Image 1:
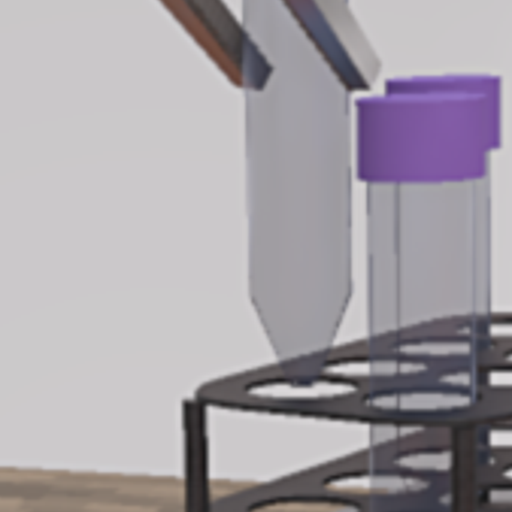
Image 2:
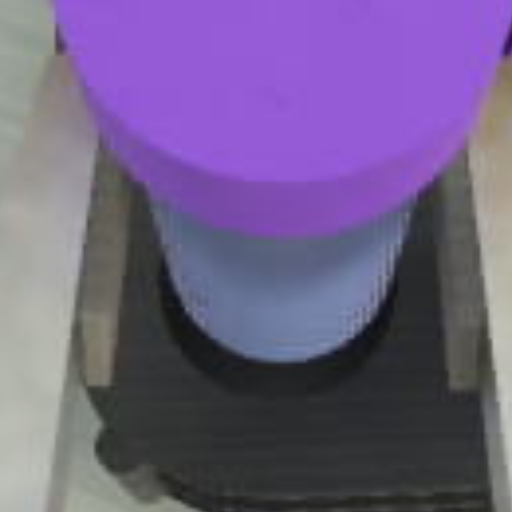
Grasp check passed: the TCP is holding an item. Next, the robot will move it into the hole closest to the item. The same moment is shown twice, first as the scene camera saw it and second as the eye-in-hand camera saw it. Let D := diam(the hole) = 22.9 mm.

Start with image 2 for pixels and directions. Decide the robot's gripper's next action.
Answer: It's lined up and straight, so slide it straight in.
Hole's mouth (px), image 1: (302, 386)
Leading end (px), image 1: (302, 385)
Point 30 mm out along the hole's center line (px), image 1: (299, 231)
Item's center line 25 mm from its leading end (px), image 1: (300, 257)
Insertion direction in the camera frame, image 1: [0.04, 0.96, 0.27]
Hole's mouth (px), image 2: (278, 278)
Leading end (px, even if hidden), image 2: (281, 280)
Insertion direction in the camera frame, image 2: [0.01, 0.32, 0.95]
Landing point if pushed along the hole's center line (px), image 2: (281, 281)
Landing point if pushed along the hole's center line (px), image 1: (302, 386)
